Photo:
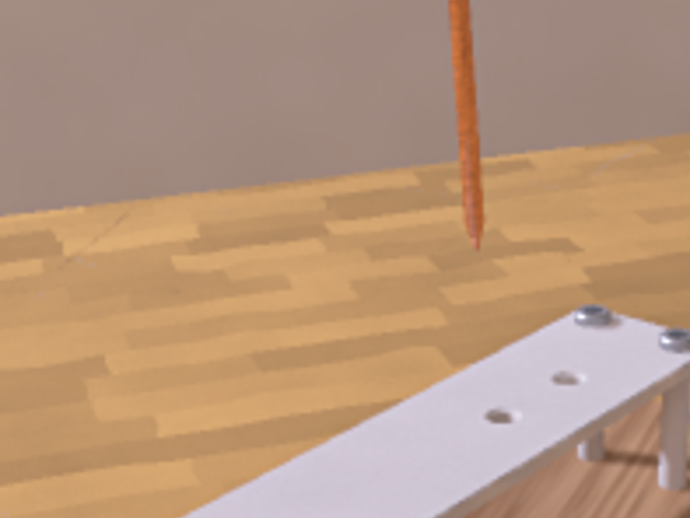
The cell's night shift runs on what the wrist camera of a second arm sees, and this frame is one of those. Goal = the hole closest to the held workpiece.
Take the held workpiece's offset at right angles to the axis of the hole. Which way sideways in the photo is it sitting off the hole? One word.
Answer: left
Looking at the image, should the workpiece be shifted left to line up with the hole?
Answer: No
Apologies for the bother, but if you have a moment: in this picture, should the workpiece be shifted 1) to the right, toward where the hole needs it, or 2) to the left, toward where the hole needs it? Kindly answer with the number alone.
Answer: 1
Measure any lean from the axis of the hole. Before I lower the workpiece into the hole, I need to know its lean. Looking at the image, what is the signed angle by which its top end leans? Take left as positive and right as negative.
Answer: 2°
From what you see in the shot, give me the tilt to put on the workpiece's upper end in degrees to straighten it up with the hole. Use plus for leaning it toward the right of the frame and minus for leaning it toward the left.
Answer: 2°
